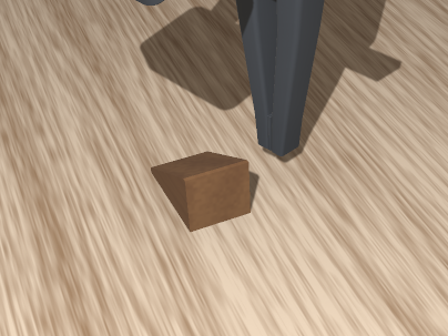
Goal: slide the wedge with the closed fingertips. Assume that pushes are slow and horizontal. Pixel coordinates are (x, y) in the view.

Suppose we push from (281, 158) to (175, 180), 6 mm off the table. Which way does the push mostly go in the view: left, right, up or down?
left

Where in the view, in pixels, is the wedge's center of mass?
(203, 183)

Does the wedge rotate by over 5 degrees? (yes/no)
yes
